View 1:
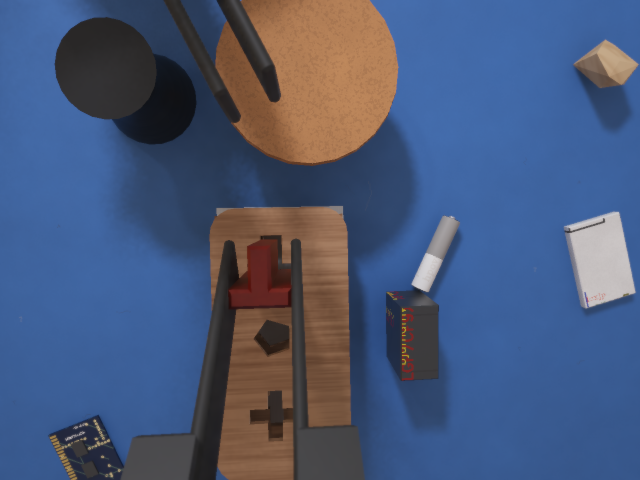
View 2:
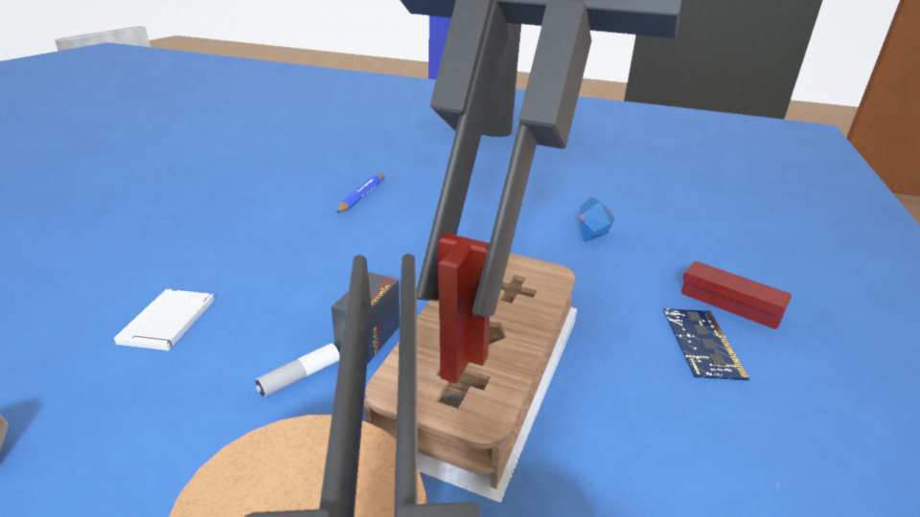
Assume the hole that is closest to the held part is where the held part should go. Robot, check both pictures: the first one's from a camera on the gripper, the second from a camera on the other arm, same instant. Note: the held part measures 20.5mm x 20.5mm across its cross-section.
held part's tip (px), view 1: (269, 261)
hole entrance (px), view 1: (271, 259)
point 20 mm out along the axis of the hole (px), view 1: (269, 262)
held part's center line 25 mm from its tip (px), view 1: (266, 266)
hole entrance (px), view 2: (457, 385)
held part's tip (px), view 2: (457, 367)
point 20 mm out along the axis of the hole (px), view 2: (457, 353)
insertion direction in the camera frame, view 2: [0.00, 0.83, 0.56]
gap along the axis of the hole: 0.0117 m
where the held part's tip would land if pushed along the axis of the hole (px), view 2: (457, 386)
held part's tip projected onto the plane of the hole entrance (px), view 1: (271, 259)
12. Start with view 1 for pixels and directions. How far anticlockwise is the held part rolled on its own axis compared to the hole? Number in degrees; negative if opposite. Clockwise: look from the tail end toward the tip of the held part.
0
